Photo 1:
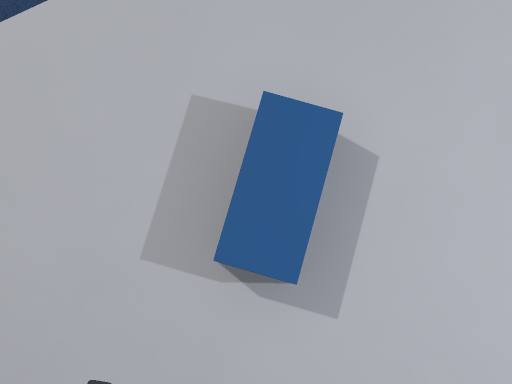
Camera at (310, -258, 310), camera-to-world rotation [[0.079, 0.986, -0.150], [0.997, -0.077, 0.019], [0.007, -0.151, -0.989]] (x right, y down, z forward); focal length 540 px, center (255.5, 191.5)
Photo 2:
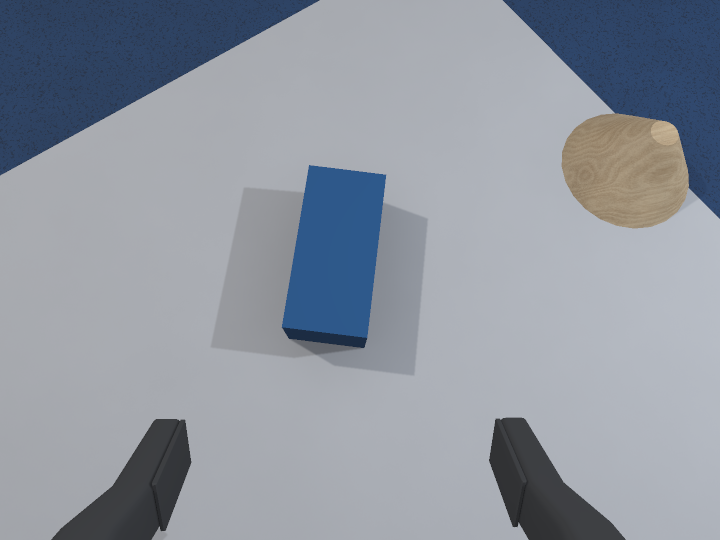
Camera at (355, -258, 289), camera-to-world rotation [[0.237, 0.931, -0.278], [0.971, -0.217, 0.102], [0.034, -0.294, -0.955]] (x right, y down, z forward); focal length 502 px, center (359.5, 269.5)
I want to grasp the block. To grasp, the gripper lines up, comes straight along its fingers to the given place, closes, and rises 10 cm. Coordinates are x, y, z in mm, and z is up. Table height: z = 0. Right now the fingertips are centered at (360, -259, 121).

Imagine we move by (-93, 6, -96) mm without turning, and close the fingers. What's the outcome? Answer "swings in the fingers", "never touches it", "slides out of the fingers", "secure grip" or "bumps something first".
secure grip

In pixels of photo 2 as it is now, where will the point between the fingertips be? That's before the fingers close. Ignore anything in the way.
(314, 258)

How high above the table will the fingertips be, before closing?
25 mm

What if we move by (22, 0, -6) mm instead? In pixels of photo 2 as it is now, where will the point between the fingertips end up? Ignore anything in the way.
(357, 512)

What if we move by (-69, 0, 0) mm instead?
(297, 240)
